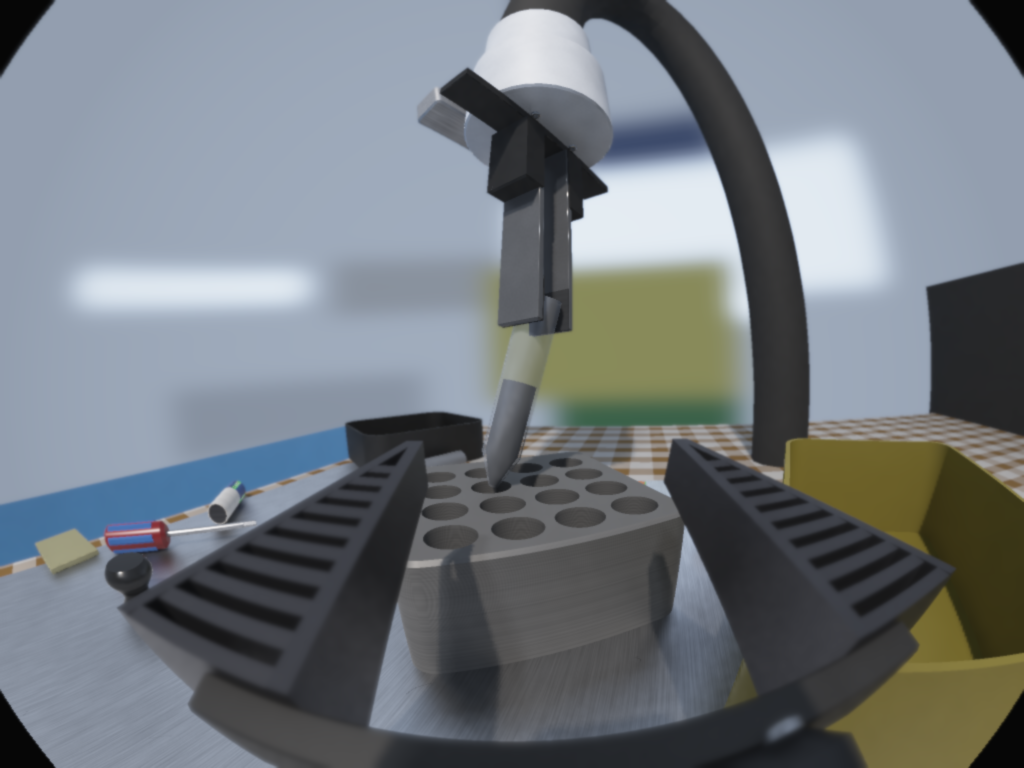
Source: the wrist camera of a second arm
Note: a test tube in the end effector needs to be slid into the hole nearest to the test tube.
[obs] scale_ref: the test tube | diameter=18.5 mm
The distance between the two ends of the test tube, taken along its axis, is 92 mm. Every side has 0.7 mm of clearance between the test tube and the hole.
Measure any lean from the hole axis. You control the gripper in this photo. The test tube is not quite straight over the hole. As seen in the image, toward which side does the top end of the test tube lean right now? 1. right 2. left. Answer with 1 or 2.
1

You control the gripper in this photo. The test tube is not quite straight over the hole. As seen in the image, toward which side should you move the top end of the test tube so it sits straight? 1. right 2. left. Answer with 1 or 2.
2

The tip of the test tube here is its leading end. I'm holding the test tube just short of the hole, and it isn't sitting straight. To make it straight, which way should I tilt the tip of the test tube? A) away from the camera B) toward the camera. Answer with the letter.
B
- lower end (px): [493, 485]
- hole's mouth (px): [491, 486]
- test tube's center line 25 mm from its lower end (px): [505, 437]
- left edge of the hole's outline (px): [471, 487]
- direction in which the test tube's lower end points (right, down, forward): [-0.25, 0.96, 0.10]
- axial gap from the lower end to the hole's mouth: 0.8 mm
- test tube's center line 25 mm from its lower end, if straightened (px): [490, 435]
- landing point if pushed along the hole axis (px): [493, 487]
